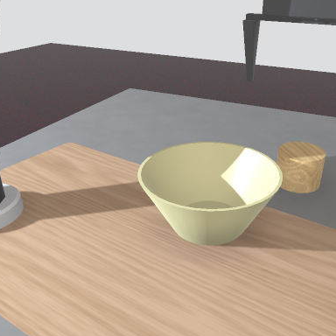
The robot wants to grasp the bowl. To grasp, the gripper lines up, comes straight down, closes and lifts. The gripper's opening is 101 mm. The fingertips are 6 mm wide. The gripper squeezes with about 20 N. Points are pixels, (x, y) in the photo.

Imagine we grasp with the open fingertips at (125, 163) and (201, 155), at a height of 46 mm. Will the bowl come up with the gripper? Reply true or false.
false
